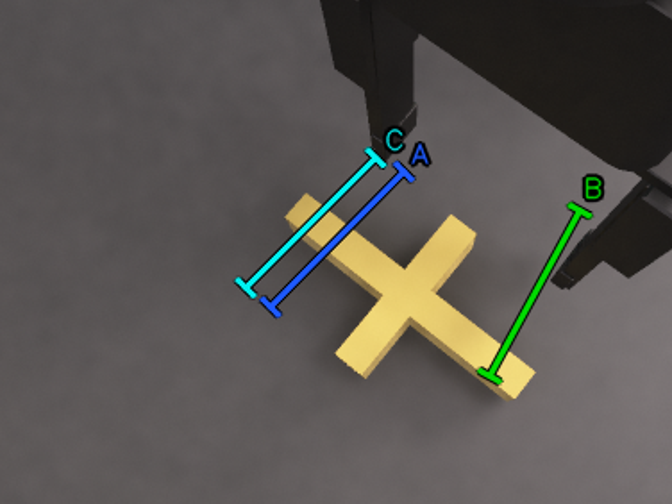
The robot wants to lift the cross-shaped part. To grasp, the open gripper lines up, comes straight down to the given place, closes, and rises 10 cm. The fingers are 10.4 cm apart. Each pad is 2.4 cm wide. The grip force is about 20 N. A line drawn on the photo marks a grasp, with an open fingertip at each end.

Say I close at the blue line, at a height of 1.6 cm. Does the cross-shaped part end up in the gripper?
Yes.
